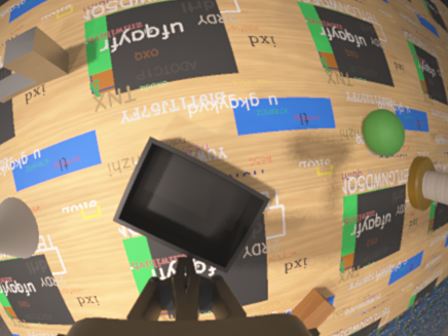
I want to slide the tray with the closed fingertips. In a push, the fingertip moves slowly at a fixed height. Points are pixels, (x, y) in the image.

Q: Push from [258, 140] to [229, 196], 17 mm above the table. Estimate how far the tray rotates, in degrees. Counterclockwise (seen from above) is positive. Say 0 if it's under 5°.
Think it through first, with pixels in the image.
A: In the image, it goes mostly down.
The center of mass is at [190, 203].
The push's line passes right of the center of mass.
Pushing down, right of the center of mass, turns it clockwise.
Answer: -18
